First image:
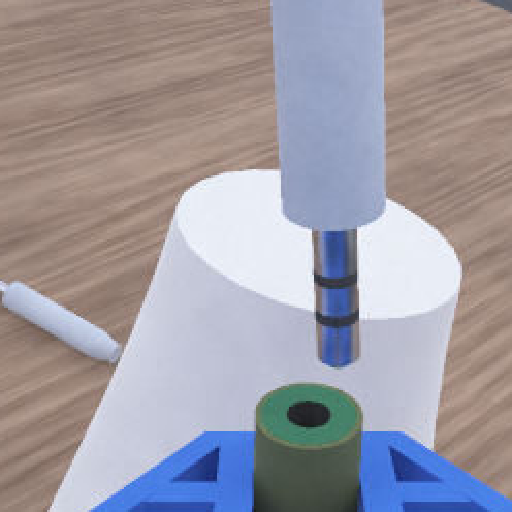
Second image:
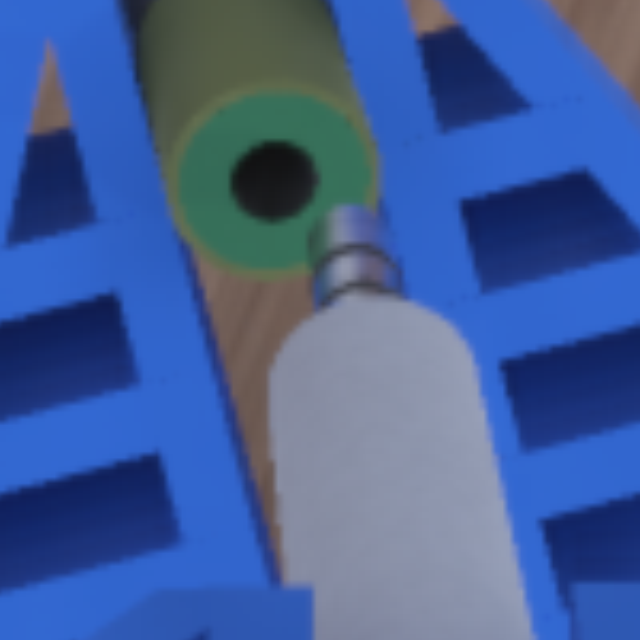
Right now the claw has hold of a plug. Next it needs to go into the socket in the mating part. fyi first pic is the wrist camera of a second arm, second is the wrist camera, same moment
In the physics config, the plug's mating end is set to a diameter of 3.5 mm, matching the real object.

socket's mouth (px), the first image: [308, 414]
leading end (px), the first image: [338, 359]
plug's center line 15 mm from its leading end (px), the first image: [333, 194]
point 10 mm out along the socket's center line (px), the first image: [311, 313]
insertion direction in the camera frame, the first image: [-0.01, 0.88, 0.48]
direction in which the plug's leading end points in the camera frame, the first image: [0.05, 0.88, 0.47]
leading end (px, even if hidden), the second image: [348, 239]
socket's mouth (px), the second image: [274, 181]
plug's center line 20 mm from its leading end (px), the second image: [384, 467]
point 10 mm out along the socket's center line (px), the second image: [302, 280]
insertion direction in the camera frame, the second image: [-0.15, -0.35, 0.93]
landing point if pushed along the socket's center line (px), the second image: [330, 181]
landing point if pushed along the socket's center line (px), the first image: [336, 419]
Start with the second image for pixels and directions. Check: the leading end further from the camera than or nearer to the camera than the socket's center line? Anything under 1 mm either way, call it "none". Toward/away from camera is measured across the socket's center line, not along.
none
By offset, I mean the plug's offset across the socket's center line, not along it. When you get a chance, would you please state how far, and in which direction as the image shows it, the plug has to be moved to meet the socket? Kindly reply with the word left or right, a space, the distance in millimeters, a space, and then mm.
left 2 mm
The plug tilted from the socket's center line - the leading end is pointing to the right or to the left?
right
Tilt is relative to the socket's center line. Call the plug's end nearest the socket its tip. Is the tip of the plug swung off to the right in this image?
Yes.
